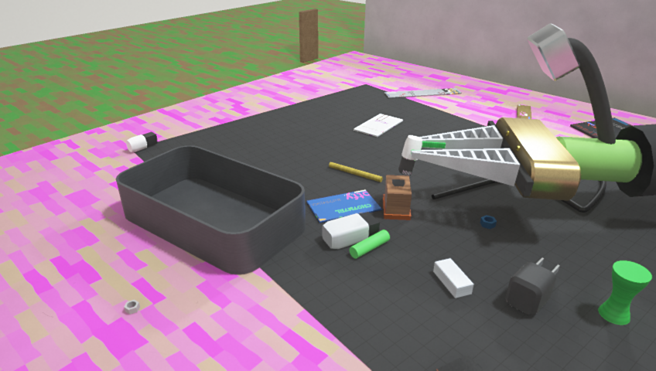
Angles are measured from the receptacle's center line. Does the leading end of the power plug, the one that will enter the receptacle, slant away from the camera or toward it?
toward
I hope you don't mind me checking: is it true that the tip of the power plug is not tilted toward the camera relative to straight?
No
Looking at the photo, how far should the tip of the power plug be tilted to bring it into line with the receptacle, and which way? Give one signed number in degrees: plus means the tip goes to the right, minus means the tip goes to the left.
10°
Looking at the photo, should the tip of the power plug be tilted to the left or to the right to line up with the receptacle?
To the right.
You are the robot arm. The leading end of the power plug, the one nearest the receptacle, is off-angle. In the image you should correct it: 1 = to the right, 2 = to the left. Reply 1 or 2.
1
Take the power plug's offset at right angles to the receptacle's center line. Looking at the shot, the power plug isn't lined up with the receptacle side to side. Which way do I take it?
Left
